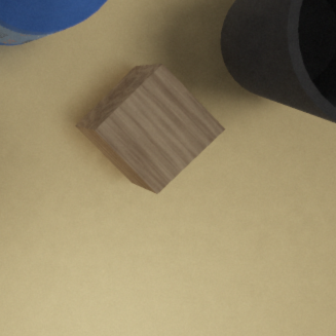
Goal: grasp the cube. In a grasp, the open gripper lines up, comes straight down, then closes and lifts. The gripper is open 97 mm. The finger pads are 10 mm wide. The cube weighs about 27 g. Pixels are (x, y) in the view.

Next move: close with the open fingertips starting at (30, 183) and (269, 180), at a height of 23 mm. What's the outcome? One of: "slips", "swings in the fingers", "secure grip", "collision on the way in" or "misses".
slips
